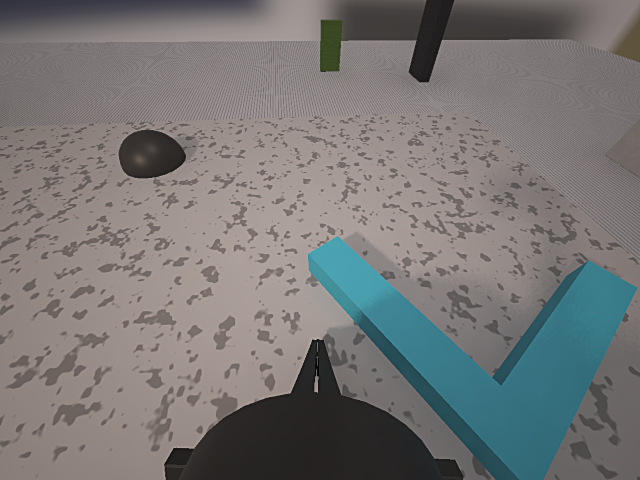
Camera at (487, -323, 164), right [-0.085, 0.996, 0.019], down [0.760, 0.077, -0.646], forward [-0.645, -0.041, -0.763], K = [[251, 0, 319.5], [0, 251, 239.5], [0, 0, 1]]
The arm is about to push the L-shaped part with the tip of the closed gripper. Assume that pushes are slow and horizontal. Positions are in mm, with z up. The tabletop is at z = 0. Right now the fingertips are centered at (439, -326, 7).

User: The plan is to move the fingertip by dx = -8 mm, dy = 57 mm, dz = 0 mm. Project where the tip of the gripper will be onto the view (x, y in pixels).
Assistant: (410, 342)

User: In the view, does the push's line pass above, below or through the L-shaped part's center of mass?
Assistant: Through it

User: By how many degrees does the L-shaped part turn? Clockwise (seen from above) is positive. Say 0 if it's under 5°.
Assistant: 0

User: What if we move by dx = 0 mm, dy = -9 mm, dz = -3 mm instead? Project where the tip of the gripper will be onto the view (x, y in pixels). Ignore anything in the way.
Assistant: (302, 347)

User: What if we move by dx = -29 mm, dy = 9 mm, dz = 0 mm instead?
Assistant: (334, 303)

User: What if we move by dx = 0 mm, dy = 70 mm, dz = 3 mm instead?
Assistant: (438, 357)

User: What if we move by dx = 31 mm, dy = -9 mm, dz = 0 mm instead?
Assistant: (295, 406)
